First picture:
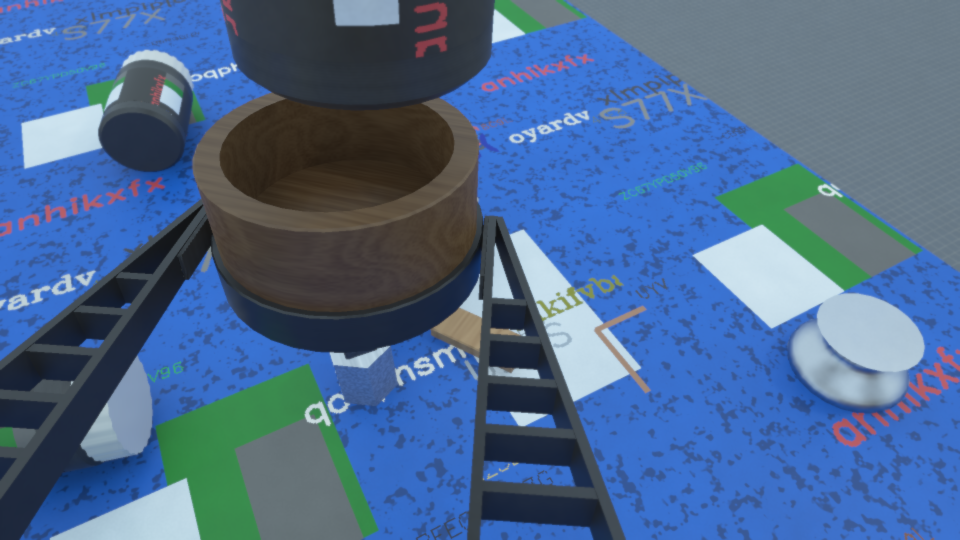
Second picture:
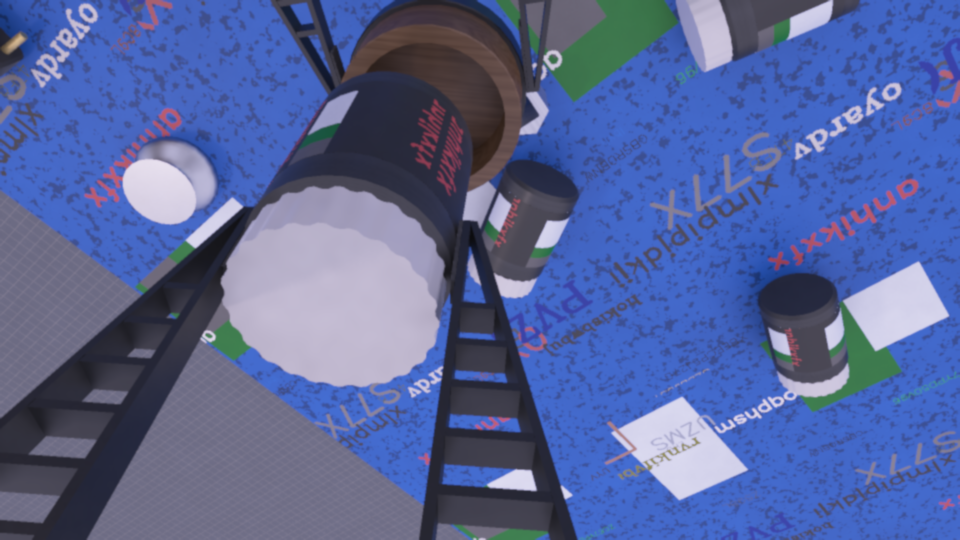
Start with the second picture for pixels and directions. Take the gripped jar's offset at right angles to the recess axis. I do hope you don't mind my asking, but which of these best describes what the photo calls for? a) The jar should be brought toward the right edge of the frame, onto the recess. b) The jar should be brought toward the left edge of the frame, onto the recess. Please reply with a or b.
a
